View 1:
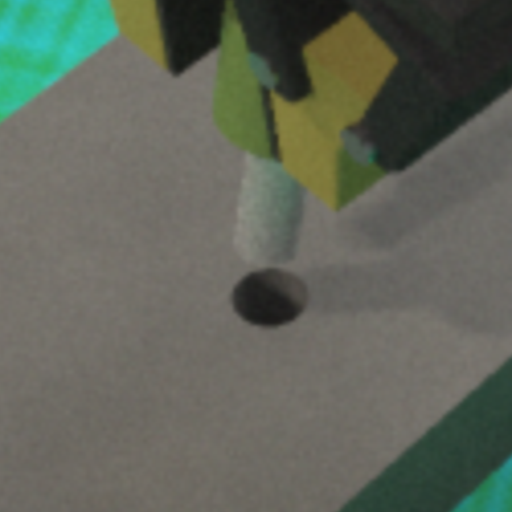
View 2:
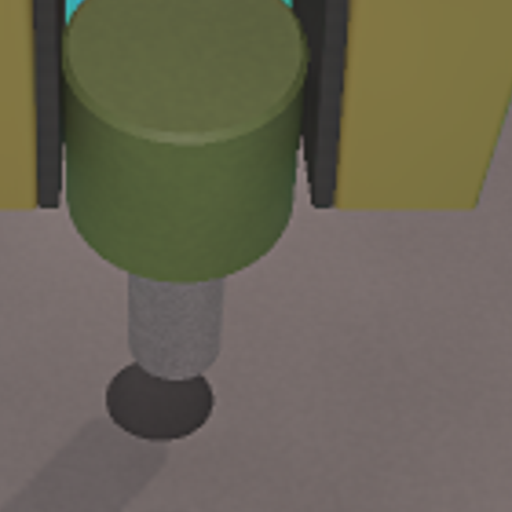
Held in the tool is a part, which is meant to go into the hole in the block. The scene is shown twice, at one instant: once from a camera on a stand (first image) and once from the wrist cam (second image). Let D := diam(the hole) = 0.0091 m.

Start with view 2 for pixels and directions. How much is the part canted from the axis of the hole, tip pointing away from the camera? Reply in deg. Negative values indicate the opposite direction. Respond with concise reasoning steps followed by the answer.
If it were straight, the part would be seen about 43° from end-on
It's seen about 34° from end-on
Its upper end leans 43 - 34 = 9° toward the camera, so its tip points away from the camera
Answer: 9
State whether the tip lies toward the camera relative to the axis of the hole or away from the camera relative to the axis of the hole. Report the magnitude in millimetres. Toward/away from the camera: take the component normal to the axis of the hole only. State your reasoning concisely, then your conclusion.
View 2: tip at x=174, y=344, hole at x=159, y=398
View 1: tip at x=266, y=247, hole at x=270, y=297
Let g be the gap along the axis, d the offset away from view 2's camera, and s the offset to the right in view 2
s ≈ 1.2 mm
In view 2 it looks 4.4 mm out along the axis: 0.66 g + 0.75 d = 4.4
In view 1 it looks 5.7 mm out along the axis: 0.67 g - 0.44 d + 0.6 s = 5.7
Solving: g = 7.2 mm, d = -0.4 mm
Answer: 0.4 mm toward
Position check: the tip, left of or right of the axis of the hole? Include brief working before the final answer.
Tip at x=174, y=344, hole at x=159, y=398
Gap along the axis ≈ 7.2 mm
Pushed straight in, it lands at x=173, y=403
Its miss has a component of 13.7 px right
Scale that way ≈ 11.92 px/mm
Offset = 13.7 / 11.92 = 1.1 mm
Answer: Right
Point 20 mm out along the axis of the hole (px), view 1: x=266, y=177
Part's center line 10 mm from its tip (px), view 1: x=275, y=181
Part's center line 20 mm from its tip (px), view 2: x=179, y=190
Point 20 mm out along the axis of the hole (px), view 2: x=163, y=224
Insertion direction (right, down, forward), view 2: [0.00, 0.80, 0.61]
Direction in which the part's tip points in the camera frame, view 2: [0.01, 0.69, 0.73]
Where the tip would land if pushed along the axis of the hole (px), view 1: x=267, y=289
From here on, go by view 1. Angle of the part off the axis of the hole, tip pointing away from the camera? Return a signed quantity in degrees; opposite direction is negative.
-6
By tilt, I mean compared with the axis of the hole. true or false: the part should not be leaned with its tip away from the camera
false
